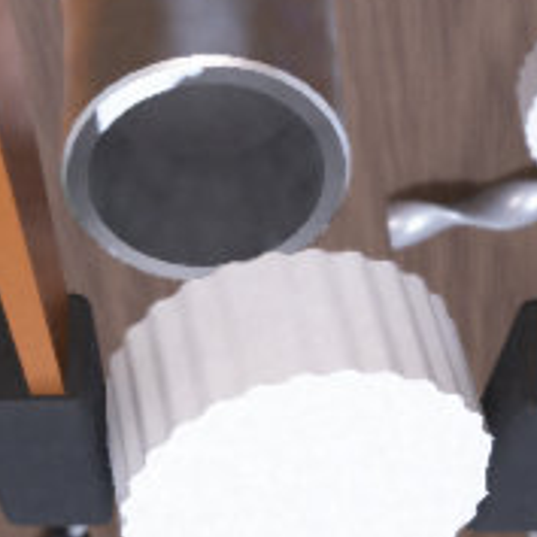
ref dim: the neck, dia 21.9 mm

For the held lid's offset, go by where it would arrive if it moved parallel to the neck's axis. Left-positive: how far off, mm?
-5 mm
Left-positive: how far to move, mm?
5 mm
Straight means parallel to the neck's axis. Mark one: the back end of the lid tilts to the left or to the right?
right
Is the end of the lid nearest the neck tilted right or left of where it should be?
left
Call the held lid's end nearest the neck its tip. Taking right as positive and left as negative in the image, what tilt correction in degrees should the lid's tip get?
7°
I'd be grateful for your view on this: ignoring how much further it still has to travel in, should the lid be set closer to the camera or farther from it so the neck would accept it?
closer
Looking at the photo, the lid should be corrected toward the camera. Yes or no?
Yes
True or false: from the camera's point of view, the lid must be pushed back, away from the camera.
False
